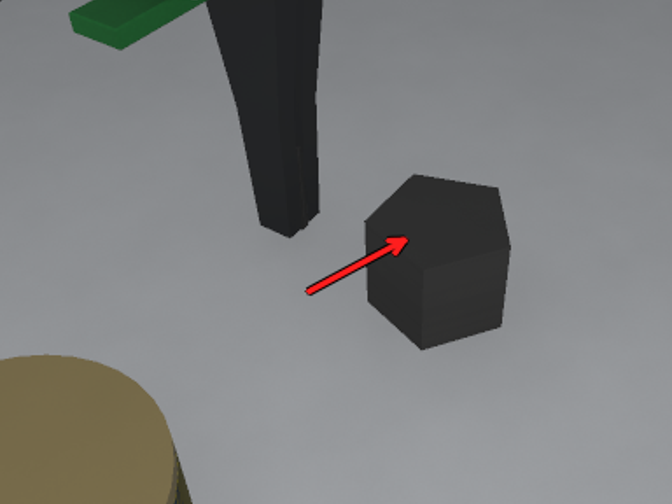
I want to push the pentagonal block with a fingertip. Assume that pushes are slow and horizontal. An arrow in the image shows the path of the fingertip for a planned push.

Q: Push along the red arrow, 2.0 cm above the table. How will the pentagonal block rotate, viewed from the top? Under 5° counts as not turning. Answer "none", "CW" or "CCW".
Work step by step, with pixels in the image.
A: The push goes from [309, 291] to [404, 240].
In the image, it goes mostly right.
The center of mass is at [440, 260].
The push's line passes above the center of mass.
Pushing right, above the center of mass, turns it clockwise.
Answer: CW
